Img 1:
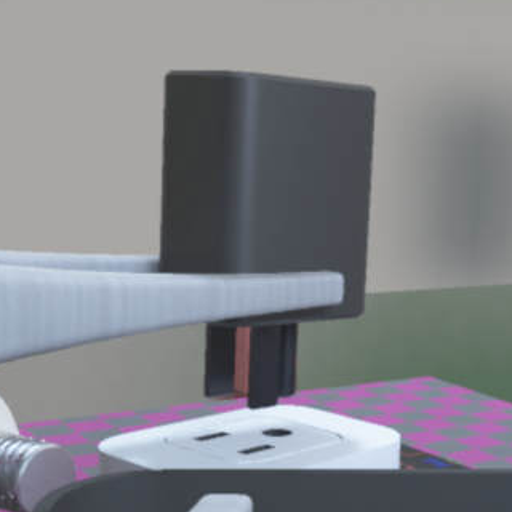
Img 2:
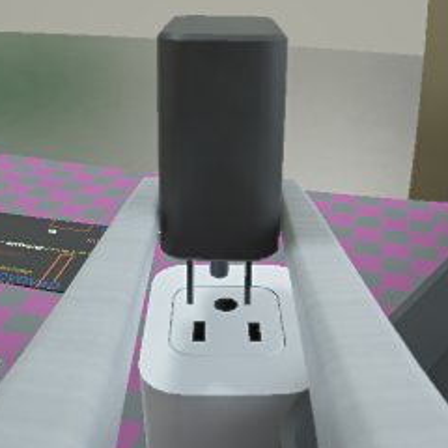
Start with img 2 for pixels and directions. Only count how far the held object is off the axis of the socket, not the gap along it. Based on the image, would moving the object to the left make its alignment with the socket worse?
Yes

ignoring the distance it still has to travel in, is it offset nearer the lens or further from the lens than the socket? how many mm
further from the lens, 3 mm

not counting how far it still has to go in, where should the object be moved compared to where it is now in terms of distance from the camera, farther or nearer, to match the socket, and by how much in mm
nearer, 3 mm

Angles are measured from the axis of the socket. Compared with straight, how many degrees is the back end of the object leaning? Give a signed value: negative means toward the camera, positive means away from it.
+2°

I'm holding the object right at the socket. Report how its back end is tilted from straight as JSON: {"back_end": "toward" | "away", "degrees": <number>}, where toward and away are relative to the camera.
{"back_end": "away", "degrees": 2}

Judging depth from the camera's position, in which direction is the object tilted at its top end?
Away from the camera's position
